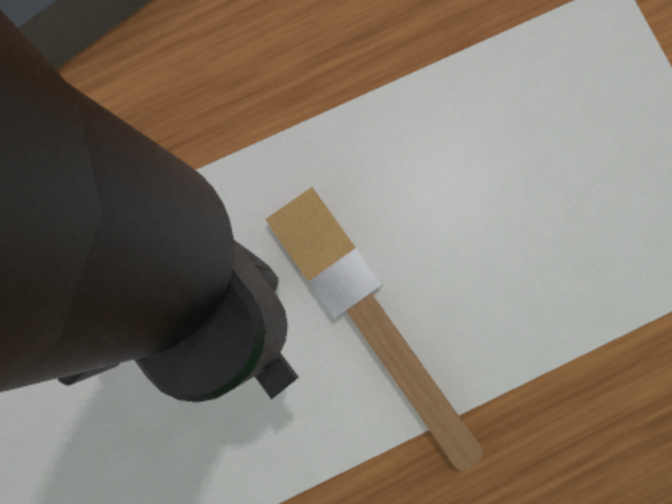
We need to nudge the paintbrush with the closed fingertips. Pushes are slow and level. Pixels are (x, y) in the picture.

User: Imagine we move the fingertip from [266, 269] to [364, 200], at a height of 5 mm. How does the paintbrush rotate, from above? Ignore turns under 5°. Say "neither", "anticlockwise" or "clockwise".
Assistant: clockwise
